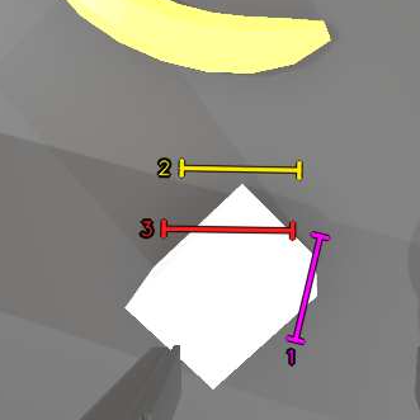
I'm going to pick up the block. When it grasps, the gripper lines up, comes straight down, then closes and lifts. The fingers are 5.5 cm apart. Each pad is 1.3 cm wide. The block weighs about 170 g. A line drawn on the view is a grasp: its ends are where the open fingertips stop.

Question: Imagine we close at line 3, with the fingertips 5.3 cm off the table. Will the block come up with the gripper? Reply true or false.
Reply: false
